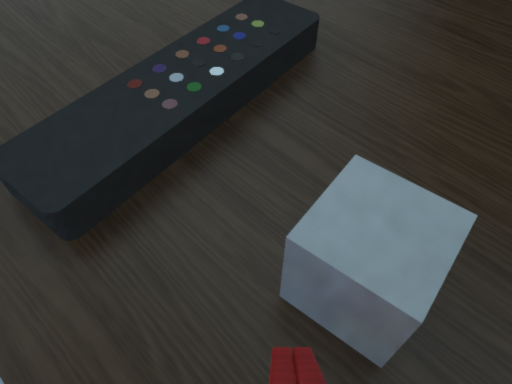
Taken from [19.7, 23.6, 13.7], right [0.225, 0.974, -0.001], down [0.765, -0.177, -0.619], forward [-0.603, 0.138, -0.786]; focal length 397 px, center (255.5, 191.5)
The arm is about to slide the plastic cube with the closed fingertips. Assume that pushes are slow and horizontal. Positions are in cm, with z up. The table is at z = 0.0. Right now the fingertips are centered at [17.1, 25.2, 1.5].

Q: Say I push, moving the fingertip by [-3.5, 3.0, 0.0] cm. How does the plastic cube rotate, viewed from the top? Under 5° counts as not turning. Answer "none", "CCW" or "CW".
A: CW

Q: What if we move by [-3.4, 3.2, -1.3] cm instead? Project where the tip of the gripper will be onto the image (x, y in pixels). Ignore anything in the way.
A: [347, 268]

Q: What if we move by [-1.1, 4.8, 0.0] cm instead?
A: [425, 302]
